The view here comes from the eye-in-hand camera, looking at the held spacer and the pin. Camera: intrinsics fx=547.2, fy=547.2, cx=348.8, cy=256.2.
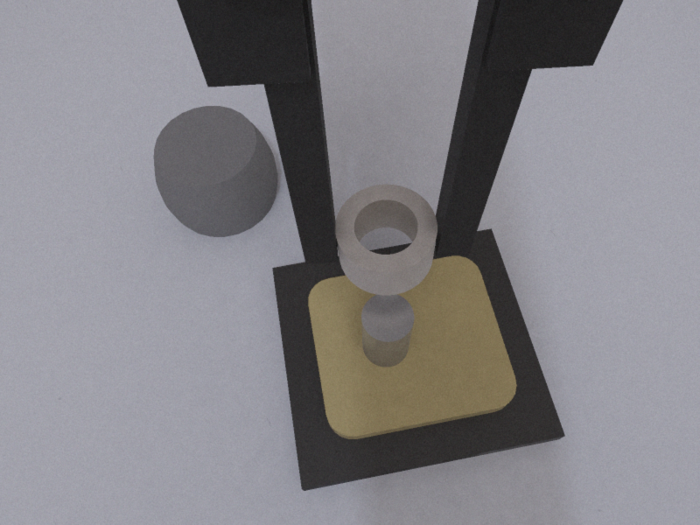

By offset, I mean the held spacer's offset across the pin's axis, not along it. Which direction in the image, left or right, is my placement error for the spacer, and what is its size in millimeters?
Left, 2.2 mm
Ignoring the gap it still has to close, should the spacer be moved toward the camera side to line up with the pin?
Yes
